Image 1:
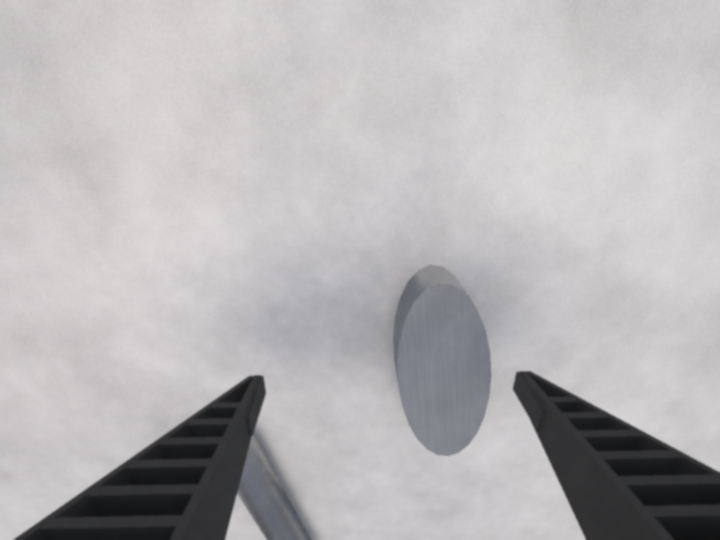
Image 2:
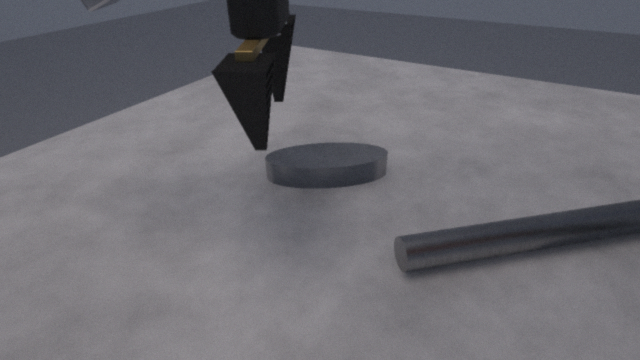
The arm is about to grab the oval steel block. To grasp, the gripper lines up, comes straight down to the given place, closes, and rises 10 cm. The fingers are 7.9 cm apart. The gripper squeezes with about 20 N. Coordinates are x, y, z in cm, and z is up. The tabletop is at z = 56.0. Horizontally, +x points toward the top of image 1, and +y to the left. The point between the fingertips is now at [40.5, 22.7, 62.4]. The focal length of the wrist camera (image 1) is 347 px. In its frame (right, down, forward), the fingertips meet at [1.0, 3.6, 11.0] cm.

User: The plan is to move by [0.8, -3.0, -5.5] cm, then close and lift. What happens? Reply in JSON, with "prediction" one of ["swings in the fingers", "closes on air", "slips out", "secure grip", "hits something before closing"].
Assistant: {"prediction": "slips out"}

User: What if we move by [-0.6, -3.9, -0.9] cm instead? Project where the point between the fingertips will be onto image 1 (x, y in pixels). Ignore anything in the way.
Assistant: [497, 376]
